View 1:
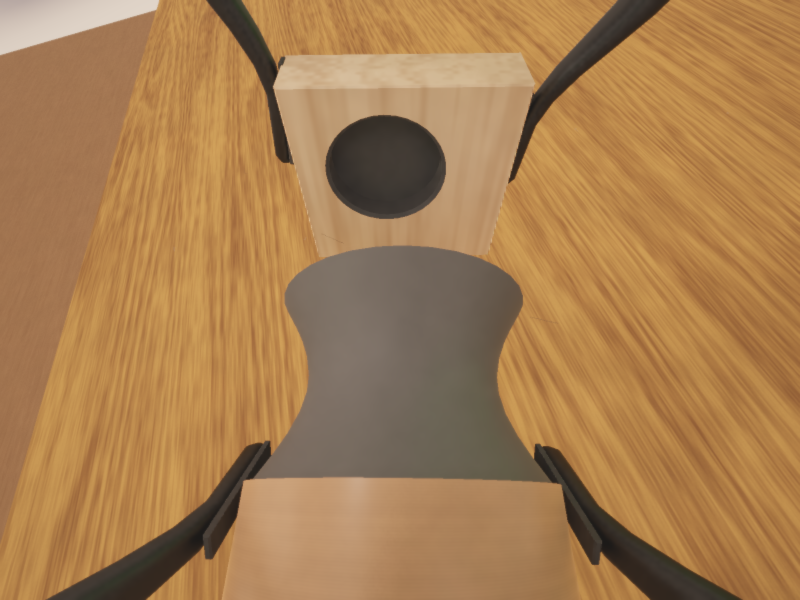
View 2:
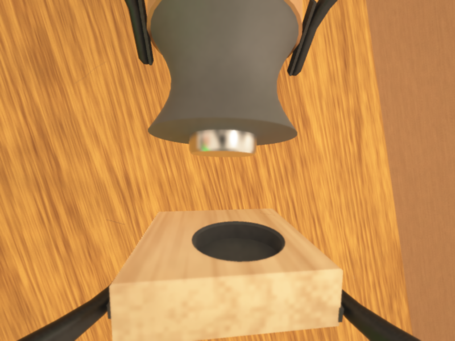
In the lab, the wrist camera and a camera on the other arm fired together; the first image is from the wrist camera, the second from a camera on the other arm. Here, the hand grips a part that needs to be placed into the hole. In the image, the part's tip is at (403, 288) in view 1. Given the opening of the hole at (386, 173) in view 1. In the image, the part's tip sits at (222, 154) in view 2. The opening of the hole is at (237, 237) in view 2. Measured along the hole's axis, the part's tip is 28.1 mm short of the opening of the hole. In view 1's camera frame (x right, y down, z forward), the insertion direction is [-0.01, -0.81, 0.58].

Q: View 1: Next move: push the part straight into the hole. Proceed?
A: No. Swing the part's tail end 8° toward the camera, pivoting on its leading end. Shift the part 4 mm left and 13 mm toward the camera. Then guide it straight in.
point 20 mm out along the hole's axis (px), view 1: (385, 226)
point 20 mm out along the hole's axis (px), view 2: (238, 180)
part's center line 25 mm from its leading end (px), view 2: (224, 91)
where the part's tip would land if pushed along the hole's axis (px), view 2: (222, 223)
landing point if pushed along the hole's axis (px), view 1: (401, 212)
